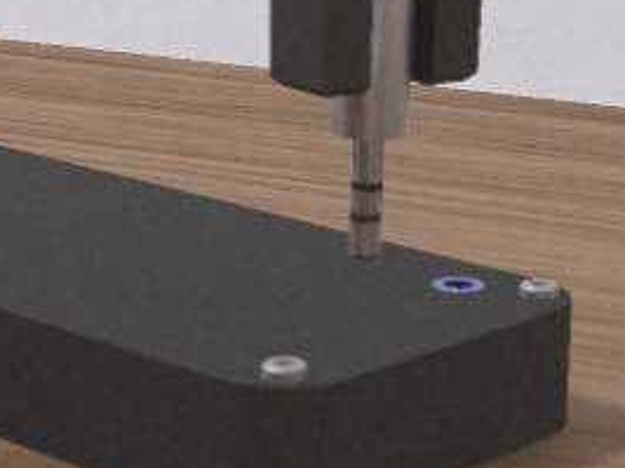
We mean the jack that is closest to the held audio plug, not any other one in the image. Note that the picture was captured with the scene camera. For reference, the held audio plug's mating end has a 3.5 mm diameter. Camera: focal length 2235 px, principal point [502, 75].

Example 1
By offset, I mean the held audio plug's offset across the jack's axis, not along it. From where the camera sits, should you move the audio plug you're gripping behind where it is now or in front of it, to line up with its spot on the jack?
Behind

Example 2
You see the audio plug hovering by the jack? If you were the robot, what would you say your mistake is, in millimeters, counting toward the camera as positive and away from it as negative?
+27.4 mm

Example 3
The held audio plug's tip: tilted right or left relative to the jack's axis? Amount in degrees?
Left, 1 deg
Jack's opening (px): [458, 284]
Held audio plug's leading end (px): [363, 256]
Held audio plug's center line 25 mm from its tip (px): [373, 32]
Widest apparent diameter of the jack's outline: 32 px
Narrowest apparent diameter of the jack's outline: 9 px
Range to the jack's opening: 27.6 cm
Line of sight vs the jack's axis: 74 deg
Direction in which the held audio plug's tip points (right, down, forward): [-0.05, 0.98, 0.19]
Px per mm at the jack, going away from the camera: 2.2
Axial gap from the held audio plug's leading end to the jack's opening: 10.7 mm
